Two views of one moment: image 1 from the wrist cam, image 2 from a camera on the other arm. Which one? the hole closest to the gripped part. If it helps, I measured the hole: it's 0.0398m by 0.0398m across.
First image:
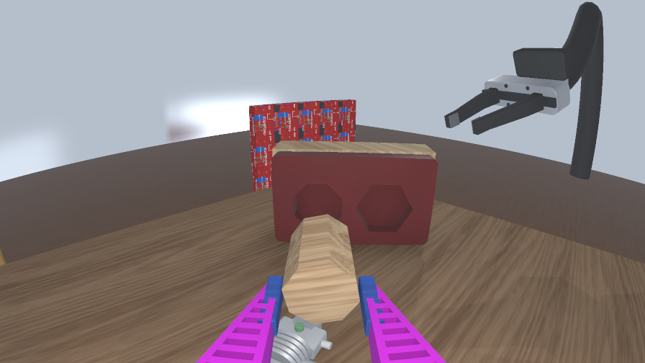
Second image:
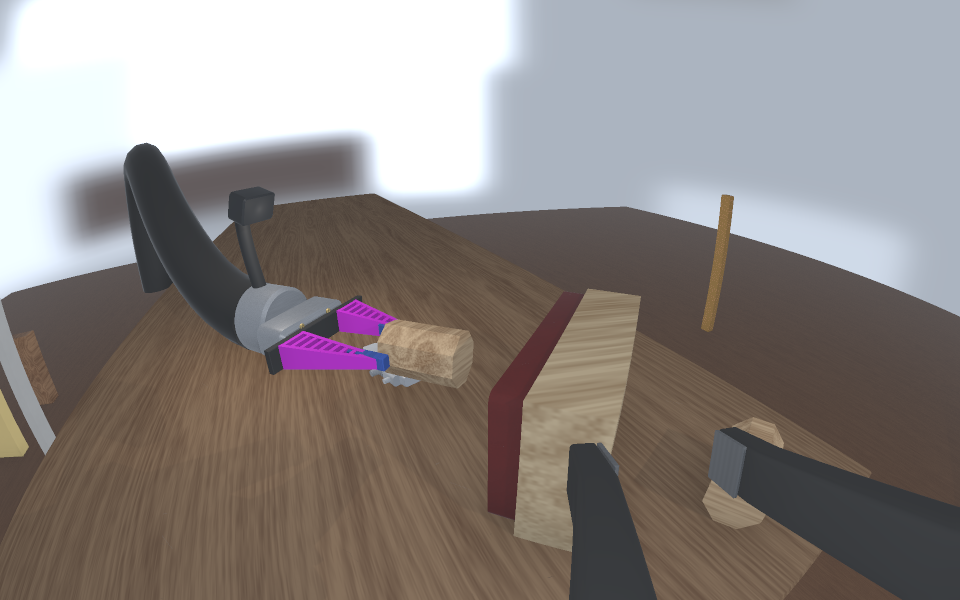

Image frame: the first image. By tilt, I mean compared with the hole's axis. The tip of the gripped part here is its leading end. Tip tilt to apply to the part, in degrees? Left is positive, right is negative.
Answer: -4°

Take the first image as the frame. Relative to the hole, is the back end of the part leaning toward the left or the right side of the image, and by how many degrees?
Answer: Toward the right side, 4 degrees

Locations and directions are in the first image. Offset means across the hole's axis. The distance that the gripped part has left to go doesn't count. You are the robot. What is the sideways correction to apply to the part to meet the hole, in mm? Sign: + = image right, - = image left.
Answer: -7 mm

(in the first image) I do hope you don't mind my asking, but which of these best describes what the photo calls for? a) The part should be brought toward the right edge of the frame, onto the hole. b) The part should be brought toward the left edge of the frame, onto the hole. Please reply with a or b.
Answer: b

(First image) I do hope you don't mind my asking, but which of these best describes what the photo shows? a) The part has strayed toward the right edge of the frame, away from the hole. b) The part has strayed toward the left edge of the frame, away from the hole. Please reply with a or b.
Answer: a
